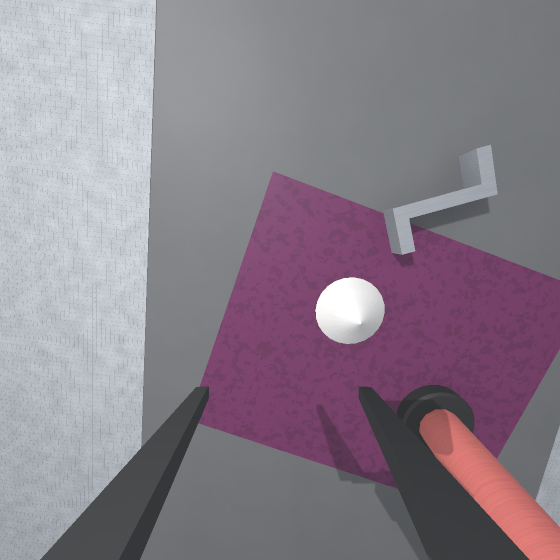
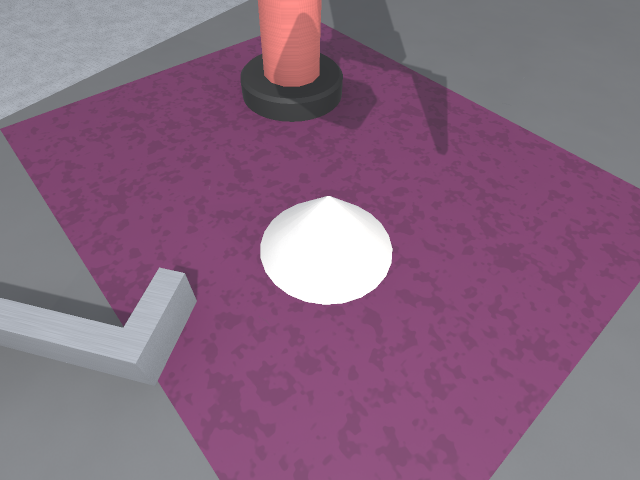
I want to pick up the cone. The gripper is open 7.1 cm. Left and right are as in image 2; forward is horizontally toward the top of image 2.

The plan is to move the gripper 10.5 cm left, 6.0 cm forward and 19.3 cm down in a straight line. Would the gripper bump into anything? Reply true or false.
true
